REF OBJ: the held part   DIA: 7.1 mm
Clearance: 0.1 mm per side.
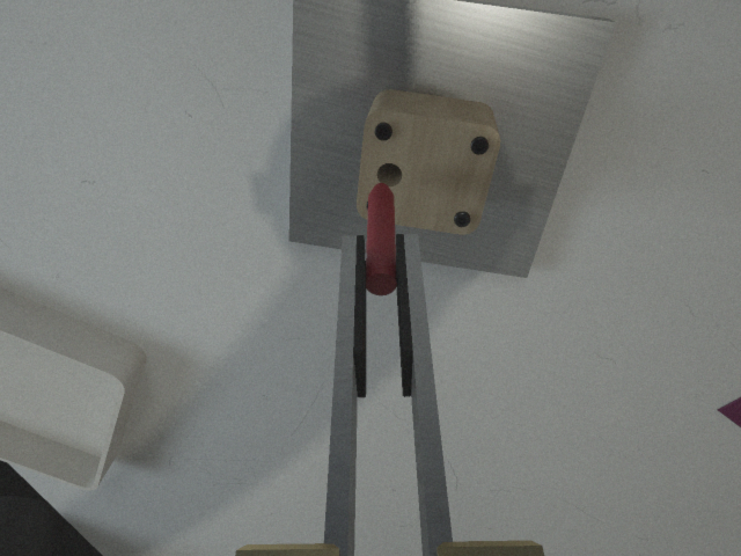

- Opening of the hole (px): (389, 175)
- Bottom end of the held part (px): (381, 189)
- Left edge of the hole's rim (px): (377, 172)
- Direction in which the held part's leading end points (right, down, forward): [0.02, -0.69, 0.73]
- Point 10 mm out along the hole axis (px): (386, 189)
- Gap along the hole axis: 8.0 mm
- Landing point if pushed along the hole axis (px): (384, 177)
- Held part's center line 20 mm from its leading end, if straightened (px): (373, 223)
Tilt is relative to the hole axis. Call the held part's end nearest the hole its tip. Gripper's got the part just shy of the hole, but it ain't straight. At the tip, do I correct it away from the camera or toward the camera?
Away
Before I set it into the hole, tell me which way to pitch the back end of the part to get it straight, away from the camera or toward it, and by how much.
Toward the camera by 7.8°
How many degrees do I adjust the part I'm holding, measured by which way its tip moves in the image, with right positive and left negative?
7.3°
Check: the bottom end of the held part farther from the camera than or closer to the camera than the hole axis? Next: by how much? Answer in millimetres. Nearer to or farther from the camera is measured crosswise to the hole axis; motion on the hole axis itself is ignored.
1.2 mm farther
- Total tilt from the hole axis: 10.7 degrees
